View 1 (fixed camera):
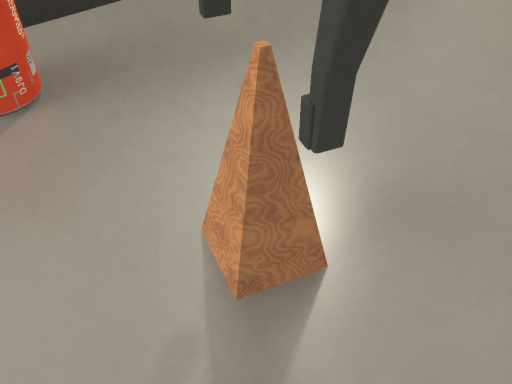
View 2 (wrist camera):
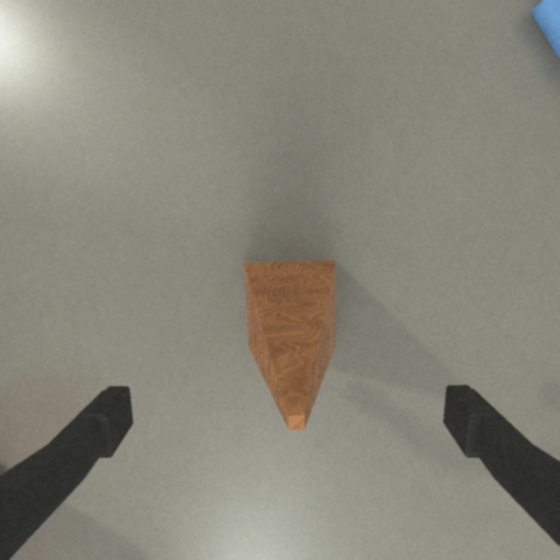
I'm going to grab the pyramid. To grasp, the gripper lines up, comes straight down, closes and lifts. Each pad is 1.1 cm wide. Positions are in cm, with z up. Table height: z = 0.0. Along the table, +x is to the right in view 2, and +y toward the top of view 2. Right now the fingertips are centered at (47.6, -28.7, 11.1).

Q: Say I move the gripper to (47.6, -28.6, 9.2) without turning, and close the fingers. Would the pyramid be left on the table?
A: No

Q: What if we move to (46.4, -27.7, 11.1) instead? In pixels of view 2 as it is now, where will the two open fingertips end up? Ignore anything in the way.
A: (94, 378) and (410, 376)

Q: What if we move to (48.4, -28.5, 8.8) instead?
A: (175, 369) and (442, 368)

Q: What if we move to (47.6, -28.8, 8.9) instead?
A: (154, 376) and (420, 375)

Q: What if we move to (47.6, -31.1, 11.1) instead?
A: (138, 467) and (437, 467)
